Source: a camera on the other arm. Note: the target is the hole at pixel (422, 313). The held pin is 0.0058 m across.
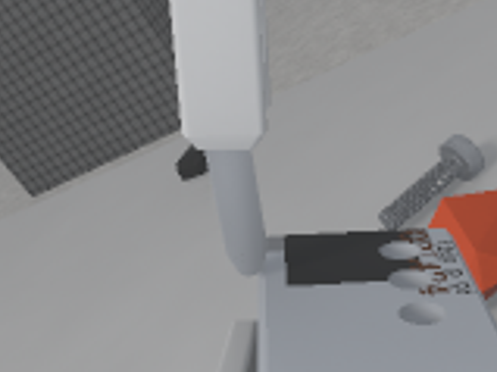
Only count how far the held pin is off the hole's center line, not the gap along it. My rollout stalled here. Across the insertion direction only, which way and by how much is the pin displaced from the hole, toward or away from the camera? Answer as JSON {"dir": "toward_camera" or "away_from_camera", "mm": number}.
{"dir": "away_from_camera", "mm": 13.7}
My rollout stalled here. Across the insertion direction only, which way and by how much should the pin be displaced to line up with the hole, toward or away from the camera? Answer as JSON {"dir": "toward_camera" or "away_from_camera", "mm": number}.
{"dir": "toward_camera", "mm": 13.7}
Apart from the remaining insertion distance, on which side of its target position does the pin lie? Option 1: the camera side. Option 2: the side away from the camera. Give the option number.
2
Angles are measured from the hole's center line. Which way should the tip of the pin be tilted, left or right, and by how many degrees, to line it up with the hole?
Left, 3 degrees
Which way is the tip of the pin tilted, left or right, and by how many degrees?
Right, 3 degrees
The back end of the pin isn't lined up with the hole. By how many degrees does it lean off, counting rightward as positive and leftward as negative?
-3°
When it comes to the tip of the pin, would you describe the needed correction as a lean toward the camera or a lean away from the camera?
Toward
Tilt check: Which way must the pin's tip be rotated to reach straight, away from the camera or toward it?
The tip must be rotated 21° toward the camera.
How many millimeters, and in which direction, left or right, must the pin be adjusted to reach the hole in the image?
23.3 mm, right
